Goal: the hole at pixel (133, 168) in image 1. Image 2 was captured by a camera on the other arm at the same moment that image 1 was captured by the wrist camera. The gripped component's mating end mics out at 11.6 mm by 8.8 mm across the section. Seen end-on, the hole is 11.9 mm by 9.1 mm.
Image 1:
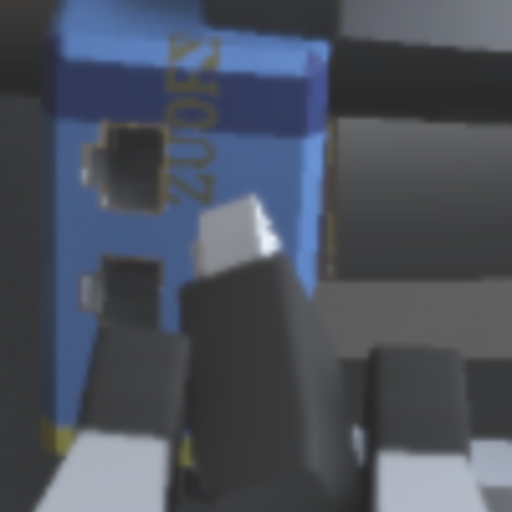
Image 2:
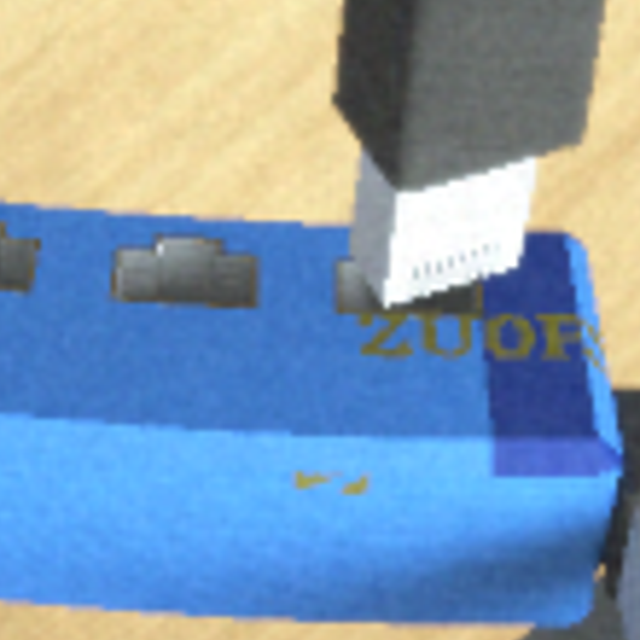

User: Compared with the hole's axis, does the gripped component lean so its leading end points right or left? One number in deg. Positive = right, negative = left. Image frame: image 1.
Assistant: -7
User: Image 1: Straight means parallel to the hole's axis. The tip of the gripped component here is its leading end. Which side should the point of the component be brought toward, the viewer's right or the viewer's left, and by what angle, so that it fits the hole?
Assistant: The viewer's right, 7°
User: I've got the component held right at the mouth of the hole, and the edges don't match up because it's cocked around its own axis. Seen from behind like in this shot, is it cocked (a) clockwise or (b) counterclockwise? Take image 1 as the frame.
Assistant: b
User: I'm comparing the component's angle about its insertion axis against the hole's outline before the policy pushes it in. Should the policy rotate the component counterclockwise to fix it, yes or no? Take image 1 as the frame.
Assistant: No.
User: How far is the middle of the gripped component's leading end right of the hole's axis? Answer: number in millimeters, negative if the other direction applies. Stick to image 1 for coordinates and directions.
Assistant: 13.9
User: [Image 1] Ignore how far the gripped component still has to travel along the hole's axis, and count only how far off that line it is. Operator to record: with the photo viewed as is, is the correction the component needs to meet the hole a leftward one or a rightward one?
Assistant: Leftward
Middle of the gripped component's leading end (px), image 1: (246, 242)
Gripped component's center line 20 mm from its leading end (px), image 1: (260, 344)
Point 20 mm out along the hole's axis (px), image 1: (115, 259)
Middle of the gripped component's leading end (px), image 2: (432, 261)
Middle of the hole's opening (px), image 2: (408, 288)
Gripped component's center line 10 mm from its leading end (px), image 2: (445, 172)
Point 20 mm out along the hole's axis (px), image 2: (429, 108)
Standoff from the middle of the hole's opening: 14.5 mm
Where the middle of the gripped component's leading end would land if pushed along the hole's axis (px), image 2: (415, 391)
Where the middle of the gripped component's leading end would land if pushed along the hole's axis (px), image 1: (251, 177)
